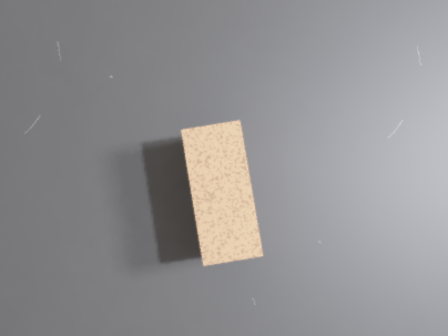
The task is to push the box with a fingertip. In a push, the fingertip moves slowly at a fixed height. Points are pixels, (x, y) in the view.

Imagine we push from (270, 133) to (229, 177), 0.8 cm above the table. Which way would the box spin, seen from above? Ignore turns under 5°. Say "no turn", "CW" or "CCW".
CCW
